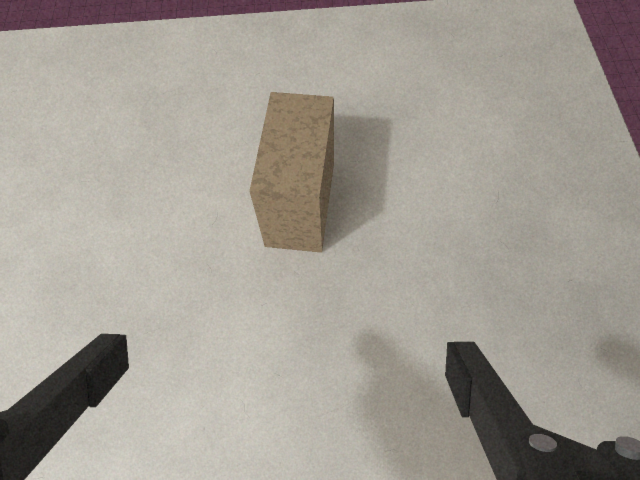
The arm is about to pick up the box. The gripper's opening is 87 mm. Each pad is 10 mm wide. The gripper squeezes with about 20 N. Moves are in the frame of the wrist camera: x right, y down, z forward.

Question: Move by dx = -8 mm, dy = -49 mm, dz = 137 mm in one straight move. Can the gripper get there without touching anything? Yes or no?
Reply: Yes

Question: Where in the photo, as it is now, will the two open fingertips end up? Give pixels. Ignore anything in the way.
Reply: (205, 205) and (368, 207)

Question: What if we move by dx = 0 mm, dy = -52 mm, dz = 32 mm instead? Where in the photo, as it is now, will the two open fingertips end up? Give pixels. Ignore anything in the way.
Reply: (162, 175) and (422, 178)

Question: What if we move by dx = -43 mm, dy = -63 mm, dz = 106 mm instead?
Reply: (118, 172) and (299, 174)
